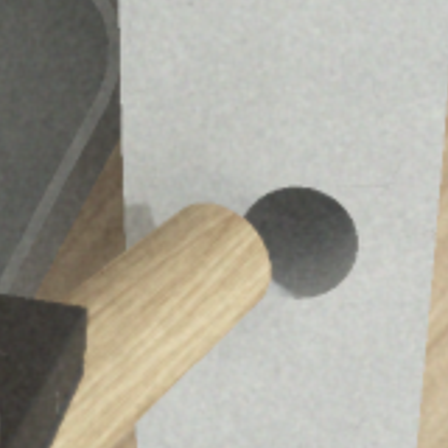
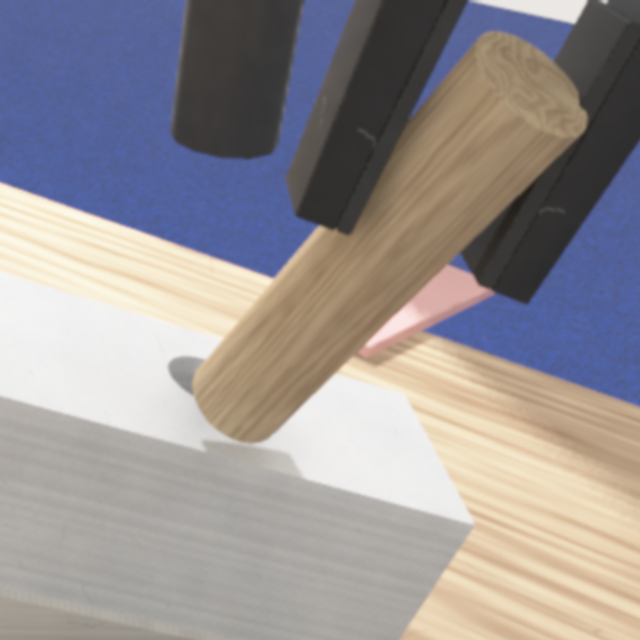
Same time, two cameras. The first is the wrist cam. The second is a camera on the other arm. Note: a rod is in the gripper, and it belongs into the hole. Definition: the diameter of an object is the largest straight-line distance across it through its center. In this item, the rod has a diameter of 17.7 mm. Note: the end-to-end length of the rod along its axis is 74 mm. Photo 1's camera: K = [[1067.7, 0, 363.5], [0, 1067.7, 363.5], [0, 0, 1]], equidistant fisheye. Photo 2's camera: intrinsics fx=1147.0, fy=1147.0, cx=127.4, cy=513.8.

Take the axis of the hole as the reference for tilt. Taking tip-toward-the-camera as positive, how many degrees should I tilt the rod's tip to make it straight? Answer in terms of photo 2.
20 degrees
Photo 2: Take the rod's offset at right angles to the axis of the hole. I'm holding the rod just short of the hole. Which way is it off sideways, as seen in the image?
Right.
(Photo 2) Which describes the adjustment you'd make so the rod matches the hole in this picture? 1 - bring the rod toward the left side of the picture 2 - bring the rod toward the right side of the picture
1
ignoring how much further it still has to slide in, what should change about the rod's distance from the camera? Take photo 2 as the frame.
make it farther
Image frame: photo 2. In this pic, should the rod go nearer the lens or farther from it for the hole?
Farther
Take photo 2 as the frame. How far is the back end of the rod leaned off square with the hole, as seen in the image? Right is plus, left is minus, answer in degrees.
12°
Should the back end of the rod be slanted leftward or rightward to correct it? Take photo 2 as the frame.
It should be slanted leftward.
